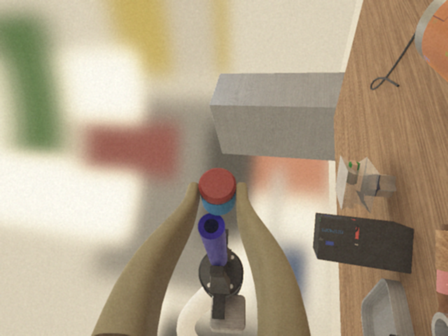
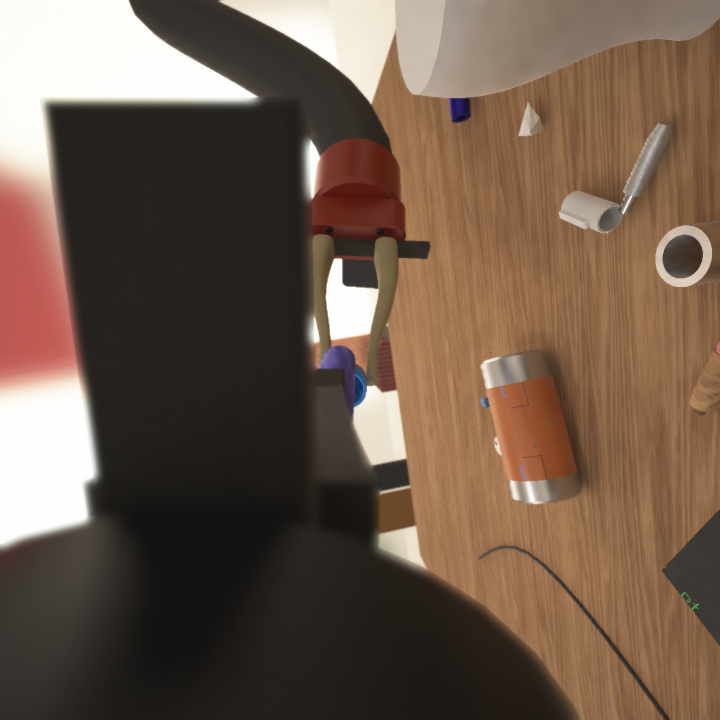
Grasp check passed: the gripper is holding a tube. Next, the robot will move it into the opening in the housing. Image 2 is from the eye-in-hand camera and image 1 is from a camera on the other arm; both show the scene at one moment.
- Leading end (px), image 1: (211, 225)
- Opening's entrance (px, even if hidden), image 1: (218, 199)
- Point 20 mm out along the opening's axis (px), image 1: (219, 210)
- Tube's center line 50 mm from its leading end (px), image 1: (215, 244)
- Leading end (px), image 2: (339, 361)
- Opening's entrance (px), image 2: (346, 389)
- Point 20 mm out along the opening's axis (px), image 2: (345, 400)
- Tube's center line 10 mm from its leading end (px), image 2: (338, 365)
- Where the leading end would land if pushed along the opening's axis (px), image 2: (339, 360)
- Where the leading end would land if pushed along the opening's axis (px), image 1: (210, 224)
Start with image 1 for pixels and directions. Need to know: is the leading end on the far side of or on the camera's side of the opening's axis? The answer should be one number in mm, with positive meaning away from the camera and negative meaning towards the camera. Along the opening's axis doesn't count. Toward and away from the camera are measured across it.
-16
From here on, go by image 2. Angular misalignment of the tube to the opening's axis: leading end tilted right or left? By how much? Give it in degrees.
0°
